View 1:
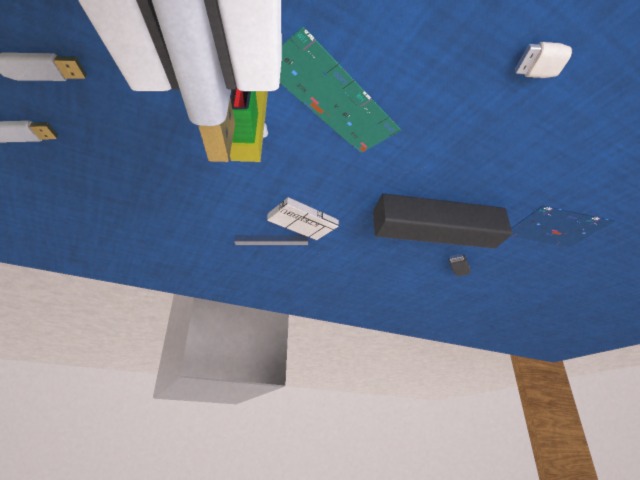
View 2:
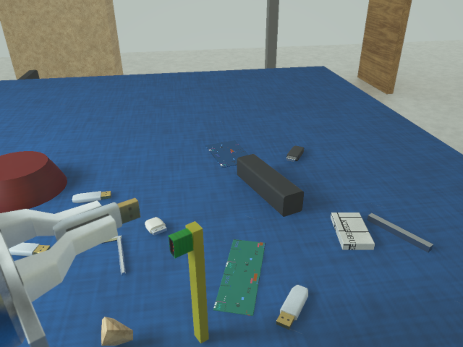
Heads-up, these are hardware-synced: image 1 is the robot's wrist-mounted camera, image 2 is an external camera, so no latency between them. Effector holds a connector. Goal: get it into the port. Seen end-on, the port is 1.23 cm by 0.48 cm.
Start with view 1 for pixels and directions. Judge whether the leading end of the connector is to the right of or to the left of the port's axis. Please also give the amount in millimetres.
7.0 mm left
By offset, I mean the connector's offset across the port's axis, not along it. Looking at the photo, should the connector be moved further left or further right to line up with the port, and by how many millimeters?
Further right, 7.0 mm
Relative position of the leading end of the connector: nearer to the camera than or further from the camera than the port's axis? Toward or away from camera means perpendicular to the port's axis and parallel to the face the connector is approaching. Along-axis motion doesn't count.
nearer
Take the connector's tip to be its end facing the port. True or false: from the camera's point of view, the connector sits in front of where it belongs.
True
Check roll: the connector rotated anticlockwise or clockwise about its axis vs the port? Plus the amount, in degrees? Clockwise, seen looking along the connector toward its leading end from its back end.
0°
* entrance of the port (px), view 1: (240, 93)
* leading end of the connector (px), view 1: (222, 142)
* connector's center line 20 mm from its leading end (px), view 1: (204, 64)
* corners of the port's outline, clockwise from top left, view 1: (234, 80), (249, 81), (245, 107), (230, 107)
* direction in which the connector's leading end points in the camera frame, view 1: [-0.05, 0.51, 0.86]
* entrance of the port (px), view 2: (171, 247)
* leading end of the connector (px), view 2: (138, 207)
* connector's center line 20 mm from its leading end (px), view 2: (105, 219)
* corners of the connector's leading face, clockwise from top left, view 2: (135, 197), (138, 200), (140, 217), (137, 213)
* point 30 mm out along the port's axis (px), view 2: (128, 265)
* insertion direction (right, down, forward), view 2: [0.81, -0.28, 0.50]
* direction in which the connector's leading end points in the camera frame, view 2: [0.82, -0.29, 0.50]
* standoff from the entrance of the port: 17.9 mm
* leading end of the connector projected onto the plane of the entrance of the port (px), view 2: (165, 198)
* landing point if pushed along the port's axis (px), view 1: (233, 189)
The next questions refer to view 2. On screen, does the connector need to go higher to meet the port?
No
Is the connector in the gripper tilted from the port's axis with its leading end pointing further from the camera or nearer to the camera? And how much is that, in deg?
0°
